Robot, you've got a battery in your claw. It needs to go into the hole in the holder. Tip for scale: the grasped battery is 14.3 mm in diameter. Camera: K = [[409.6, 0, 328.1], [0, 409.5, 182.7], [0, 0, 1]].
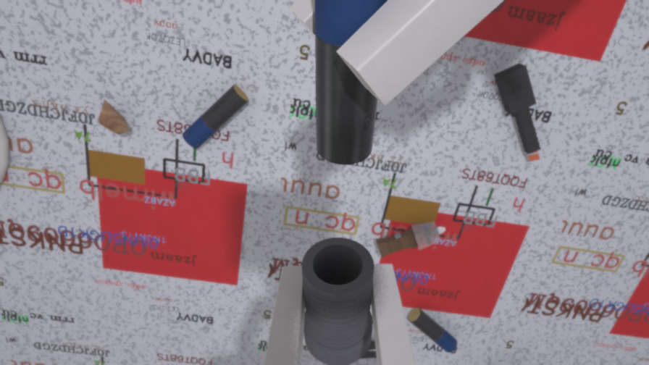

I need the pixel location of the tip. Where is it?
(344, 147)

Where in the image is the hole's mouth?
(337, 263)

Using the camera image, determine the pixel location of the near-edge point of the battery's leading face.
(344, 165)

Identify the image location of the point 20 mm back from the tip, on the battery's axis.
(347, 76)

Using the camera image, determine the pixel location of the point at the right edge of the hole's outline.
(362, 264)

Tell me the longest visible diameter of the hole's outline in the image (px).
50 px

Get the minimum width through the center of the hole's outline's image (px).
40 px

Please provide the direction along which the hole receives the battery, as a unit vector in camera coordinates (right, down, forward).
[0.02, 0.76, 0.65]

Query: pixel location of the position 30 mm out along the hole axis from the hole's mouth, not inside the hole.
(337, 196)

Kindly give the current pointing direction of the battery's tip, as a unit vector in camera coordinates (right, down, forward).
[-0.01, 0.72, 0.70]

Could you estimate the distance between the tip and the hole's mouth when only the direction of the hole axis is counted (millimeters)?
46.0 mm

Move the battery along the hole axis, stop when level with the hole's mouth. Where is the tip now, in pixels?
(342, 261)

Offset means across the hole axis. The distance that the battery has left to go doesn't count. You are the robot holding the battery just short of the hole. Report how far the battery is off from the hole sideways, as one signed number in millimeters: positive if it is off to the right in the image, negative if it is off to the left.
+1.6 mm

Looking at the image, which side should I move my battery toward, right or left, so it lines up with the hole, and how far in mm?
Left, 1.6 mm

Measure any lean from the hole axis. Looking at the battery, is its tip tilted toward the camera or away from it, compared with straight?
away

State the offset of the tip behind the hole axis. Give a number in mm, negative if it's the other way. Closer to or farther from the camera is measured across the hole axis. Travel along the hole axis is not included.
+1.1

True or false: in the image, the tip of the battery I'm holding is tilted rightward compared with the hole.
False
